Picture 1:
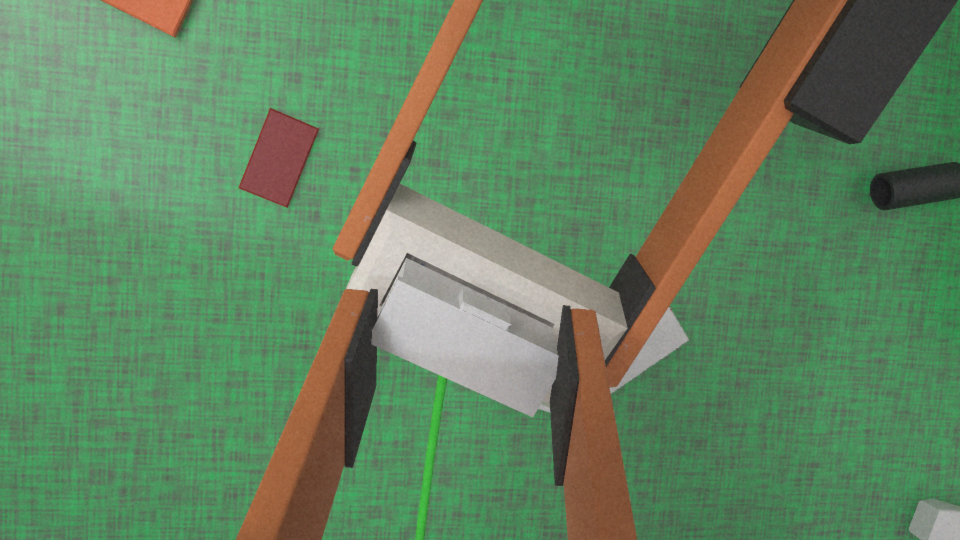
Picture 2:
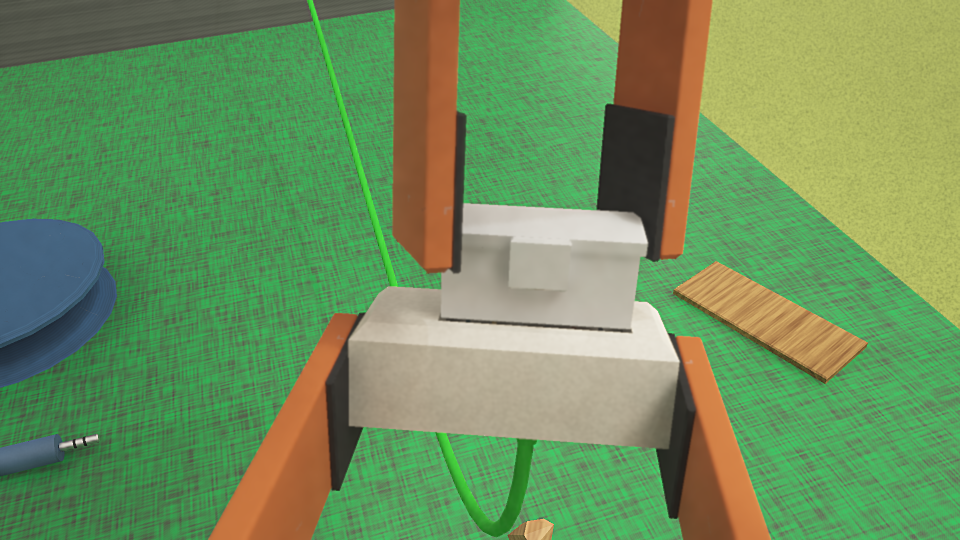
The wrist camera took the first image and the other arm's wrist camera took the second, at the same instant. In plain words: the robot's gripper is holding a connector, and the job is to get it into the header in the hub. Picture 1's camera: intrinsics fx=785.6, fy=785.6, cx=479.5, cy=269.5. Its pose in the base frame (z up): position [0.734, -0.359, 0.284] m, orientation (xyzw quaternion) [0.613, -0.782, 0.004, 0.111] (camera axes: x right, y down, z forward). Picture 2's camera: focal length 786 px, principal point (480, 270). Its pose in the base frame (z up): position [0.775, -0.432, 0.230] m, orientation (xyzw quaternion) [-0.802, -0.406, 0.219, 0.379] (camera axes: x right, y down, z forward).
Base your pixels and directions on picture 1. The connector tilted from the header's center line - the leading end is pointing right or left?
Left
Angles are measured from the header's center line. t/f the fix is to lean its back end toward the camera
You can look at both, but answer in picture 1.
false
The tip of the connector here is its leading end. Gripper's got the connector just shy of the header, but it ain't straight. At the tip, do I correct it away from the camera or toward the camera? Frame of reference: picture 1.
Toward
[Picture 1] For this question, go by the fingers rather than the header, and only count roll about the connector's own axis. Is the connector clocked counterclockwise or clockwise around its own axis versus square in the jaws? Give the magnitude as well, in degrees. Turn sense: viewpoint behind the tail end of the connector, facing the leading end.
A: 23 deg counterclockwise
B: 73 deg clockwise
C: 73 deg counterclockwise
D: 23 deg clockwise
D
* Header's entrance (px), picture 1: (467, 314)
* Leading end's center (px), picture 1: (465, 318)
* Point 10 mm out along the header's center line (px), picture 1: (463, 344)
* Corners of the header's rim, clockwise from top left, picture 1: (407, 252), (555, 324), (523, 372), (379, 305)
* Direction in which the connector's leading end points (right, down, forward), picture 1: [-0.04, -0.29, 0.96]
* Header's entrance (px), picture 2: (534, 314)
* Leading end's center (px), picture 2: (535, 307)
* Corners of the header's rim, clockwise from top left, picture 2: (446, 296), (625, 307), (633, 333), (437, 320)
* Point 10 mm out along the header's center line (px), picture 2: (538, 251)
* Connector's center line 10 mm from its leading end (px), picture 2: (539, 248)
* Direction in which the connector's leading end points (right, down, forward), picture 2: [-0.03, 0.90, 0.44]
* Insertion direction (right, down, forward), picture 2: [-0.04, 0.96, 0.28]
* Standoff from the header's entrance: 0.001 m
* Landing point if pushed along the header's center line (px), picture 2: (535, 313)
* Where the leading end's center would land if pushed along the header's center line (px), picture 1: (466, 316)
